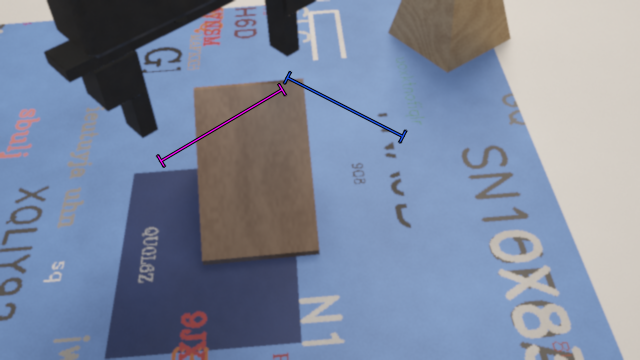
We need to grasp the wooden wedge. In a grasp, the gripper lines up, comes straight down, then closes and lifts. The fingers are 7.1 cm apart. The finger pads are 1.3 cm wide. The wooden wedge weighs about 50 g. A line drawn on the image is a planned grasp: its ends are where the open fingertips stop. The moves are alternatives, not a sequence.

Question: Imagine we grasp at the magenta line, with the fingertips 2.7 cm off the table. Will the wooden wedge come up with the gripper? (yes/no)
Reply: no

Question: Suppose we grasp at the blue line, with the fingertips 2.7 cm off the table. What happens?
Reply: The fingers miss it, and close on air.
